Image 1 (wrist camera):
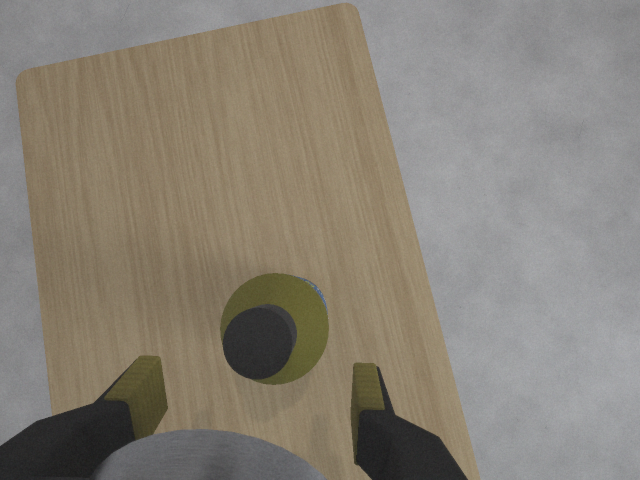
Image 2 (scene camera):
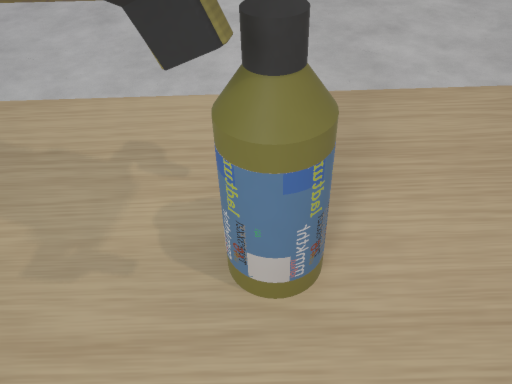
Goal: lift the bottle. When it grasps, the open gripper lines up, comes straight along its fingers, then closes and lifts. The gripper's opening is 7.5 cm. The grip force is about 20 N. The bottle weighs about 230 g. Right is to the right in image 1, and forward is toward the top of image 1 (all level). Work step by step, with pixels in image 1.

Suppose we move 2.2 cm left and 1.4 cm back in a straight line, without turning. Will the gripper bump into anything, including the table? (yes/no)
Path of the gripper's tip: (257, 386) to (200, 422)
Height above the table: 15.1 cm to 15.1 cm
Nothing is in the way.
Answer: no
